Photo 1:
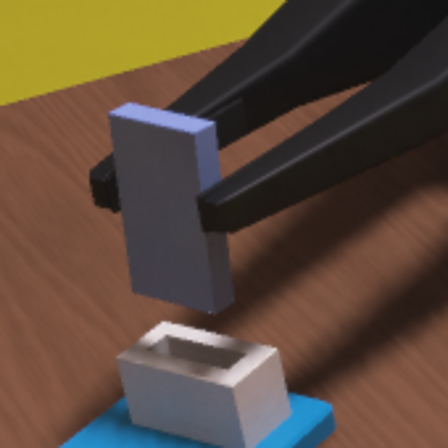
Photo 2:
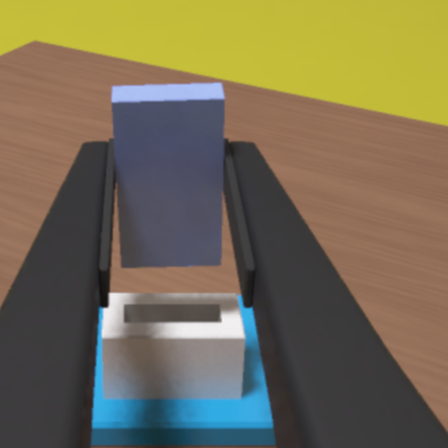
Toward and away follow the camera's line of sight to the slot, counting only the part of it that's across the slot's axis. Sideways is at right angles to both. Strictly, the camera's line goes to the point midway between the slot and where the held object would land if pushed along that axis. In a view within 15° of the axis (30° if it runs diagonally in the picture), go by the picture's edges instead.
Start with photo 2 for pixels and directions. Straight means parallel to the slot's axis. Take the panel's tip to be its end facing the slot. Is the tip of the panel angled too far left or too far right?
Too far right
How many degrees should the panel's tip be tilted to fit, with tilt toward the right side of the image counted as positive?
-2°
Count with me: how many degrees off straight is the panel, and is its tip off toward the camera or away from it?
6 degrees, away from the camera.
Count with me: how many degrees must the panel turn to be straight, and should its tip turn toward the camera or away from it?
6 degrees, toward the camera.
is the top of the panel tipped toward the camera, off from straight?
yes
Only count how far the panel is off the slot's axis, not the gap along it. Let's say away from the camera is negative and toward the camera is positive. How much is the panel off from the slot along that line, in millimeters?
-0.8 mm
